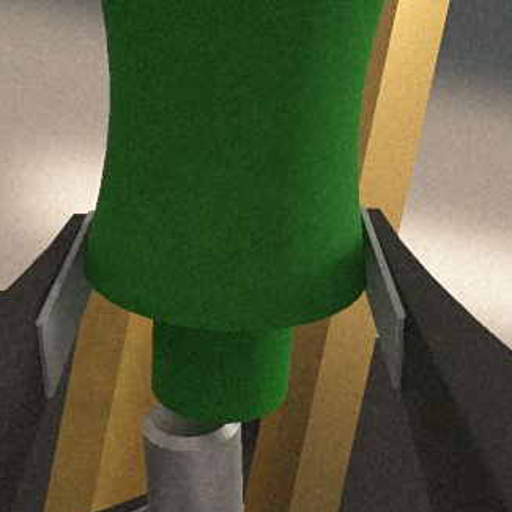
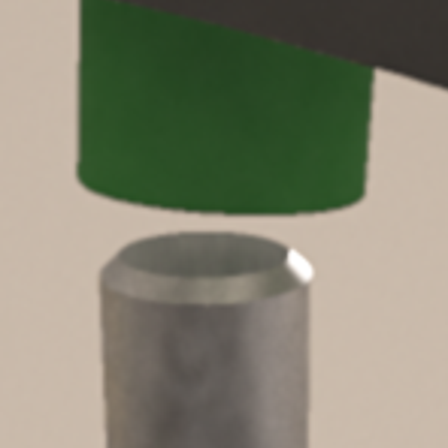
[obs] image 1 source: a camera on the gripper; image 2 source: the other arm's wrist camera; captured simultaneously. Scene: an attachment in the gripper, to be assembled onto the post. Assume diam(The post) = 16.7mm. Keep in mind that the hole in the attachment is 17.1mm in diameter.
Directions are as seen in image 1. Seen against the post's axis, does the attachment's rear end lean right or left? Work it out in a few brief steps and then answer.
Leading end at [219, 385]
50 mm back along its center line: [236, 98]
If it were straight, that would be at [209, 96]
The difference has a component of 26.7 px right
At about 6.71 px/mm, that's 26.7 / 6.71 = 4.0 mm
Its rear end leans asin(4.0 / 50) = 5° that way, so its leading end points left
Final answer: right
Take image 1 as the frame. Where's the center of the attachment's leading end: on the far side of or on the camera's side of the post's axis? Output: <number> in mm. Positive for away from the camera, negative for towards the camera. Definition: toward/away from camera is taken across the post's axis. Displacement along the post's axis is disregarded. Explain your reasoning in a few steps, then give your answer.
Image 1: leading end at [219, 385], post at [191, 413]
Image 2: leading end at [221, 187], post at [204, 253]
Let g be the gap along the axis, d the offset away from image 1's camera, and s the offset to the right in image 1
s ≈ 5.0 mm
In image 1 it looks 4.4 mm out along the axis: 0.84 g + 0.55 d - 0.01 s = 4.4
In image 2 it looks 1.5 mm across the axis (right is positive): -0.79 d + 0.61 s = 1.5
Solving: g = 4.0 mm, d = 2.0 mm
Final answer: 2.0
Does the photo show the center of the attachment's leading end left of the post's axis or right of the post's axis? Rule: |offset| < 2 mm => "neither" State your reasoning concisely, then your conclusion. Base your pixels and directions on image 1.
Leading end at [219, 385], post at [191, 413]
Gap along the axis ≈ 3.9 mm
Pushed straight on, it lands at [220, 405]
Its miss has a component of 29.5 px right
Scale that way ≈ 5.89 px/mm
Offset = 29.5 / 5.89 = 5.0 mm
Final answer: right
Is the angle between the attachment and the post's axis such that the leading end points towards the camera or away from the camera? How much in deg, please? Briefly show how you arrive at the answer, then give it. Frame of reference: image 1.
Leading end at [219, 385]
50 mm back along its center line: [236, 98]
If it were straight, that would be at [209, 96]
The difference has a component of 1.0 px towards the camera
At about 1.56 px/mm, that's 1.0 / 1.56 = 0.6 mm
Its rear end leans asin(0.6 / 50) = 1° that way, so its leading end points away from the camera
Final answer: away, 1 degree
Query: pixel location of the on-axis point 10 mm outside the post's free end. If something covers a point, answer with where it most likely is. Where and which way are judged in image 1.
[188, 362]
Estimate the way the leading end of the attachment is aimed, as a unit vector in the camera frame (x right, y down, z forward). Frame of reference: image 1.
[-0.07, 0.93, 0.37]
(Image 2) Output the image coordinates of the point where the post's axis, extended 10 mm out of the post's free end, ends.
[202, 125]
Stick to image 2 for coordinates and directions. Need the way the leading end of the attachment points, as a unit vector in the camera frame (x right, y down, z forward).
[-0.06, 0.93, 0.36]
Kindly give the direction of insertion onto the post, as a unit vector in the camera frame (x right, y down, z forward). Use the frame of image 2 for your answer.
[-0.01, 0.91, 0.41]
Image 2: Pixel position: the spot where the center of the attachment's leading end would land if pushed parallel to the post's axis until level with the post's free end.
[222, 235]
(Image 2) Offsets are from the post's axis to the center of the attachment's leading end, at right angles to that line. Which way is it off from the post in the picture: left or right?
Right
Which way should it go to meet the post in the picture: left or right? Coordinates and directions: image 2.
Left
